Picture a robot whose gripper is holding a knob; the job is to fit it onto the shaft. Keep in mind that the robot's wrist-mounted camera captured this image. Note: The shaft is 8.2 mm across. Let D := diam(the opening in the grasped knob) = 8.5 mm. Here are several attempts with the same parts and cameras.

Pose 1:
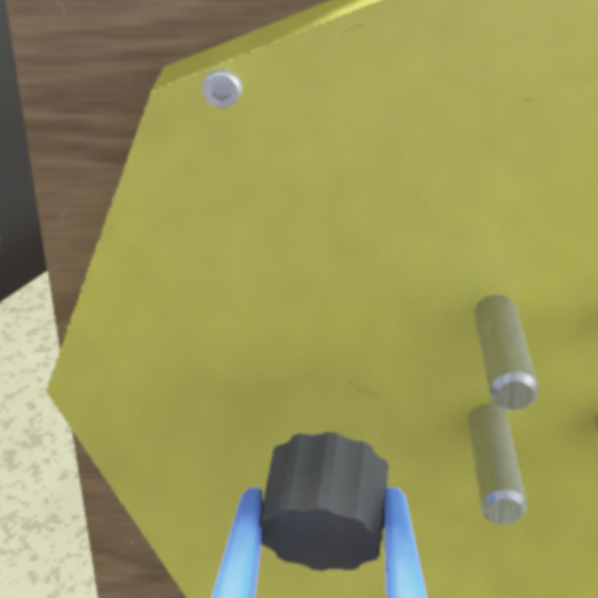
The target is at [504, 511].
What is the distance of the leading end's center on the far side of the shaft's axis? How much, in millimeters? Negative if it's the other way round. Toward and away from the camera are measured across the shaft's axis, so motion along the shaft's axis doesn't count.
-16.8

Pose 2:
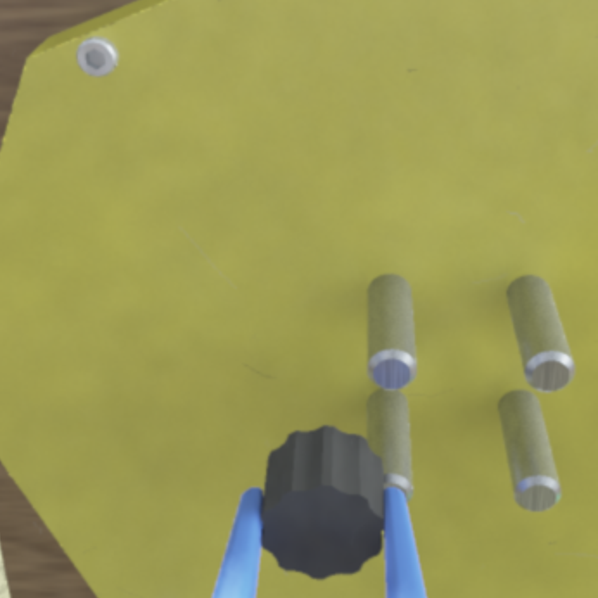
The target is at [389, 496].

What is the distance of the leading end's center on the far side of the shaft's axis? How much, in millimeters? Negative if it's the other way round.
-5.5

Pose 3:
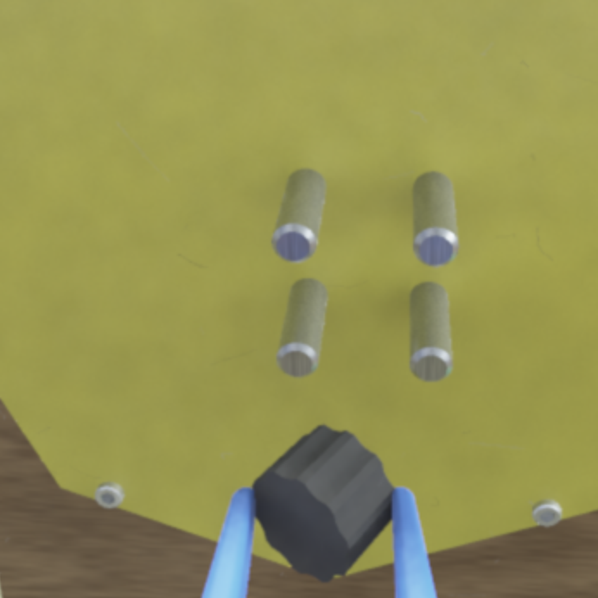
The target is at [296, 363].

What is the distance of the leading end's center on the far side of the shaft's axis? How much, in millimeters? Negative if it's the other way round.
+3.3

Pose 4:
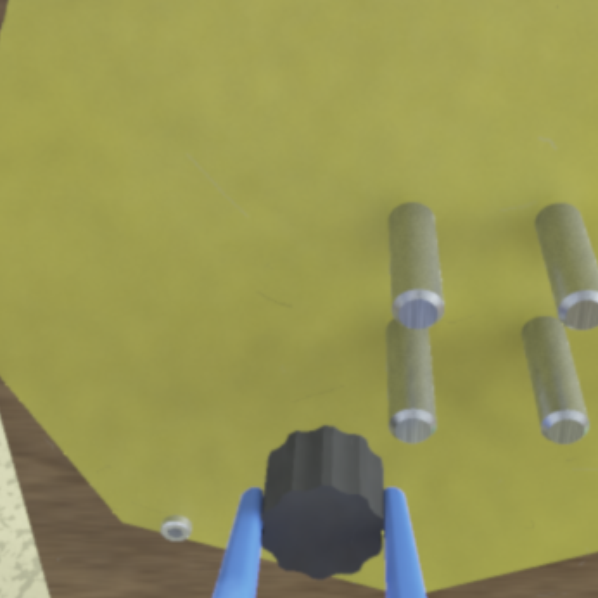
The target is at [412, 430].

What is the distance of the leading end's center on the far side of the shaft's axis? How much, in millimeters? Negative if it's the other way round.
+7.9

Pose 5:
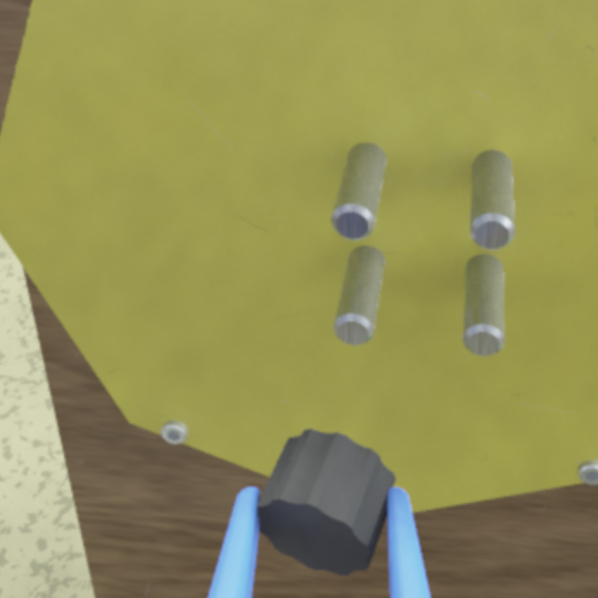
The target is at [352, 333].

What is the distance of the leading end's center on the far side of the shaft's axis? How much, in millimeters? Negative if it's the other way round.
+1.2
